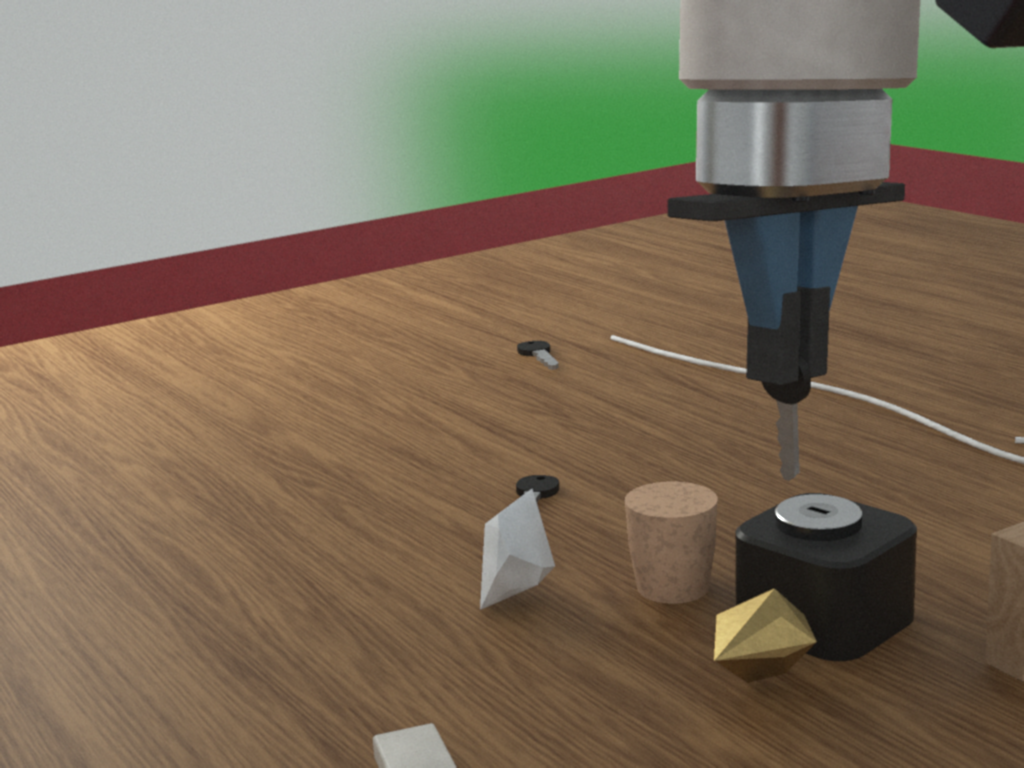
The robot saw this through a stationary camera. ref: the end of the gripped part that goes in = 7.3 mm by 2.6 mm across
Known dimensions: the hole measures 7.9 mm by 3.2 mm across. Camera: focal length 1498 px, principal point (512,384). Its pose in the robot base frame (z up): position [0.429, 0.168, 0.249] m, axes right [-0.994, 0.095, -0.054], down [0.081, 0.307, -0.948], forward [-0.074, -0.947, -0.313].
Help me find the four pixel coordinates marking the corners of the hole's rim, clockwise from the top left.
(806,509), (811,506), (830,511), (825,514)
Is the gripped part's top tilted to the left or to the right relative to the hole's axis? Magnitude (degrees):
left, 2°
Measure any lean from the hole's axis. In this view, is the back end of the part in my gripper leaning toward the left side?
Yes
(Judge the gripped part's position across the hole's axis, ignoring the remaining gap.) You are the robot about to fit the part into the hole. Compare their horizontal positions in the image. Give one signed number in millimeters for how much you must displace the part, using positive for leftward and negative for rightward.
-10.1 mm
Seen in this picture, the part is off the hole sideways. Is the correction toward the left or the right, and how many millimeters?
Toward the right, 10.1 mm
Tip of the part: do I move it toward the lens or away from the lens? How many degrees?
Toward the lens, 8°
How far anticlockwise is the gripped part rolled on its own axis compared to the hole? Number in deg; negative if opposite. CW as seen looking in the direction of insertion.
-3
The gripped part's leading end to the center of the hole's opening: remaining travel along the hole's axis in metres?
0.0143 m
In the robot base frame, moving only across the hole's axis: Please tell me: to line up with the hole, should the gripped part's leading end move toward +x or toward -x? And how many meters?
-x, 0.0115 m
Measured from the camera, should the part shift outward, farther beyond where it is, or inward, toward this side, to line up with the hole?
Outward
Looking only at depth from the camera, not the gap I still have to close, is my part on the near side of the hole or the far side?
It's on the near side.
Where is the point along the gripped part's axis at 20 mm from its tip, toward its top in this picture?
(786,426)
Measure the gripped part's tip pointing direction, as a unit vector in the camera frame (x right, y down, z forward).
[0.11, 0.89, 0.43]
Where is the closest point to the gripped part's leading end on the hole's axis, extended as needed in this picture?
(818,471)
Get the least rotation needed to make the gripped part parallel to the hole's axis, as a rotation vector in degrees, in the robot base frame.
[7, -4, 0]
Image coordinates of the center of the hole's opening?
(818,510)
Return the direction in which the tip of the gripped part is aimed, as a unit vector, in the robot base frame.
[-0.07, -0.13, -0.99]
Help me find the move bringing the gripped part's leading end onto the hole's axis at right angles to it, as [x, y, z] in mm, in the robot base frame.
[-11.5, -3.5, 0.0]
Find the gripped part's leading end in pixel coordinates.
(788,478)
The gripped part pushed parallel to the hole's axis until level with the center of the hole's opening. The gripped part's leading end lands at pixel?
(788,517)
